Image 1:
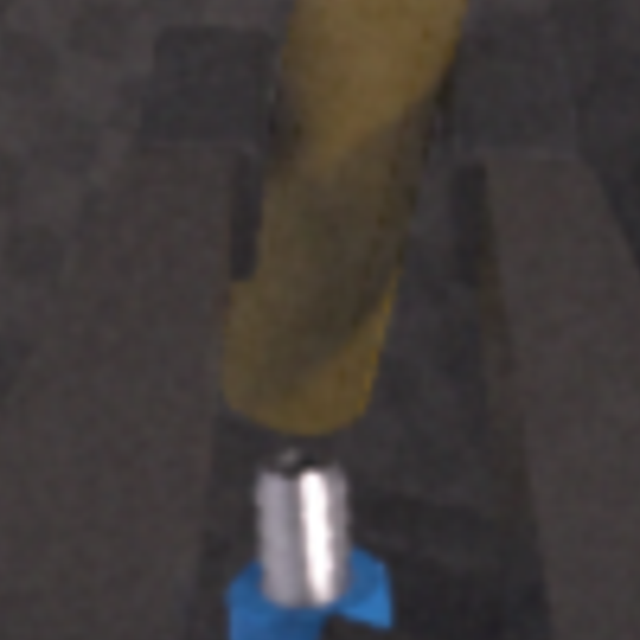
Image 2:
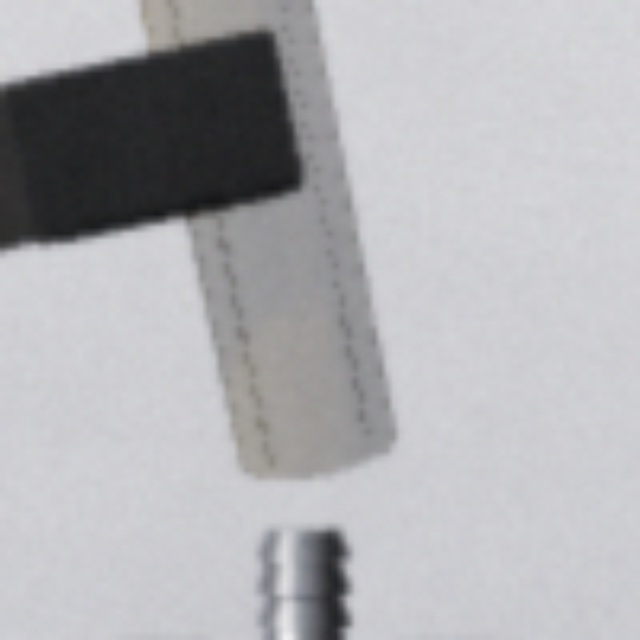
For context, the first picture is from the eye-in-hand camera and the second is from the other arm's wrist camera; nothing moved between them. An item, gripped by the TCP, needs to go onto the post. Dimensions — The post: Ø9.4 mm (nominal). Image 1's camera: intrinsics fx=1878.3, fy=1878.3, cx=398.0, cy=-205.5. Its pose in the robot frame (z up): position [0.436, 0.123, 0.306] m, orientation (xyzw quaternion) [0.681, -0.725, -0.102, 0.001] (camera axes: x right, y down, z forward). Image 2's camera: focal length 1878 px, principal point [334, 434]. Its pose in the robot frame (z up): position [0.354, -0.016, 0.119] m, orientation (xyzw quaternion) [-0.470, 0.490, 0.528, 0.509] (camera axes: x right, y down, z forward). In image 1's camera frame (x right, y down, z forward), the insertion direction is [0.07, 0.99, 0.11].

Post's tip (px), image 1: [298, 461]
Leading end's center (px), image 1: [291, 385]
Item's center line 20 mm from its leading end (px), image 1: [331, 211]
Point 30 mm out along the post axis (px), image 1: [275, 166]
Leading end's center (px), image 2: [319, 453]
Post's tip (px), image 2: [303, 528]
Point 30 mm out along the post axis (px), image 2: [300, 213]
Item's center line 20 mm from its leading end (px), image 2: [277, 251]
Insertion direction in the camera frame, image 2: [0.01, 1.00, 0.00]
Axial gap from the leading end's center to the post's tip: 7.1 mm
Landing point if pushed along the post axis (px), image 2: [320, 527]
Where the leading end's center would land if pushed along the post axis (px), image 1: [296, 453]
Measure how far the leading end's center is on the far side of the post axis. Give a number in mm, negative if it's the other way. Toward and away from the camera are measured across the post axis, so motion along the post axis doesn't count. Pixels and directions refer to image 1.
1.7
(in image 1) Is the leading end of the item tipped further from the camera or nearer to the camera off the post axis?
Further
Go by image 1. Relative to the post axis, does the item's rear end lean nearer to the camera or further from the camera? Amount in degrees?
13.4 degrees nearer
